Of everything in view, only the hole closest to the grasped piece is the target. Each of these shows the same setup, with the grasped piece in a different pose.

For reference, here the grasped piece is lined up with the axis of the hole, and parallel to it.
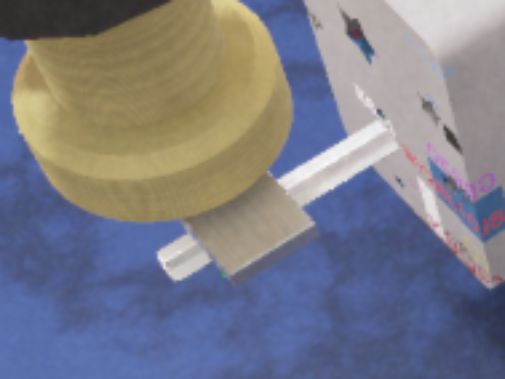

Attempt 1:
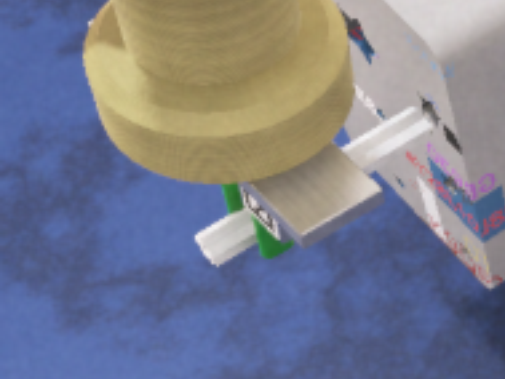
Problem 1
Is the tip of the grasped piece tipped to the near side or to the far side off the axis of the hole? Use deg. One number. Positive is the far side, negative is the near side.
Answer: -1

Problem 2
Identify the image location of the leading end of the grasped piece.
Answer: (425, 118)

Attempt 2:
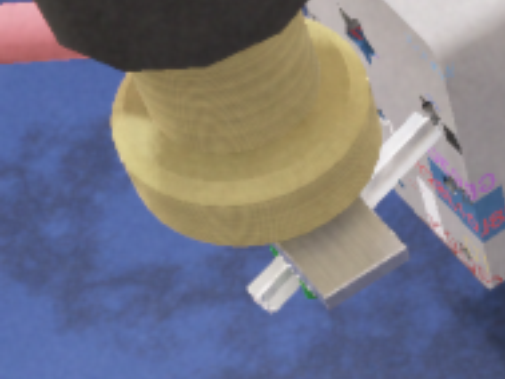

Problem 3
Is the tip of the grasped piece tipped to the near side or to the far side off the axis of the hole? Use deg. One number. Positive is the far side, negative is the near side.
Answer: 5

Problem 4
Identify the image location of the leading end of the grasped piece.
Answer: (430, 123)

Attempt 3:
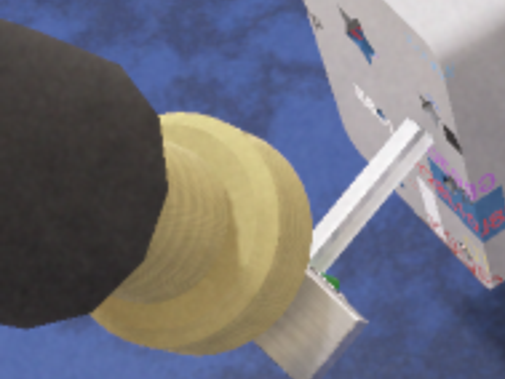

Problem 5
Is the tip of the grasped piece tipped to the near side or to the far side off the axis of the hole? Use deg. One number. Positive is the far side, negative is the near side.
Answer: -21

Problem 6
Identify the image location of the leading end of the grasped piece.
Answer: (422, 128)

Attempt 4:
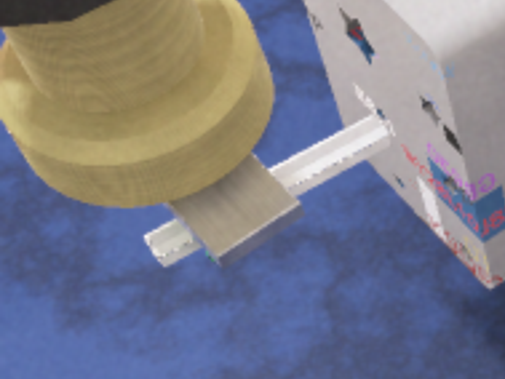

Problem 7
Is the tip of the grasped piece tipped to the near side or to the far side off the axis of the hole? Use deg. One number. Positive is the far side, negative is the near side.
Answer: 0

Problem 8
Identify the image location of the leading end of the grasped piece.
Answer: (383, 127)
